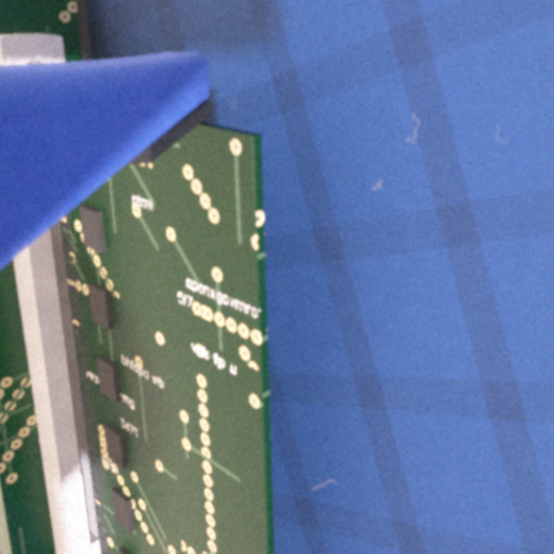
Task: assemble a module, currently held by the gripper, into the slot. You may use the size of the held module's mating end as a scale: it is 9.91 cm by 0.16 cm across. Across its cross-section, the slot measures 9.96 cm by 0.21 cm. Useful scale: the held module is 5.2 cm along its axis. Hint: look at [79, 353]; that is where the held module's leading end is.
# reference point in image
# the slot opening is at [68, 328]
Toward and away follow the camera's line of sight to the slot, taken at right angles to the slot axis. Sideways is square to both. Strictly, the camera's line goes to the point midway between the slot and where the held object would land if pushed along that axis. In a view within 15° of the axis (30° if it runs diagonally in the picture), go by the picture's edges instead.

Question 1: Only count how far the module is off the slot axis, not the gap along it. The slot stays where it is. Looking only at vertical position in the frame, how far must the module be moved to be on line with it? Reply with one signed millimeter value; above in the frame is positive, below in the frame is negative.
+3 mm

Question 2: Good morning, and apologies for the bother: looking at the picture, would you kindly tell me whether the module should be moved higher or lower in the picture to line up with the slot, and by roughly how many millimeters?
Higher, by 3 mm
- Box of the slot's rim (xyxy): [30, 73, 98, 537]

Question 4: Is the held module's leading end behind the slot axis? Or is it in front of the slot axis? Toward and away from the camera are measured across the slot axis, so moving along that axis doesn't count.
Behind
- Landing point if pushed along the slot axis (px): [73, 349]
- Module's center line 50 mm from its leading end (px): [258, 469]
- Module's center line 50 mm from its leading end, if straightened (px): [258, 470]
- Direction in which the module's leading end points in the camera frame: [-0.79, -0.19, 0.58]

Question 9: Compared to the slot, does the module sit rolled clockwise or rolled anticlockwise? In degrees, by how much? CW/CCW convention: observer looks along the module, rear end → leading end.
0°
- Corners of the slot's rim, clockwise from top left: [30, 74], [42, 73], [98, 530], [89, 537]
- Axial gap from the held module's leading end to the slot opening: 0.002 m
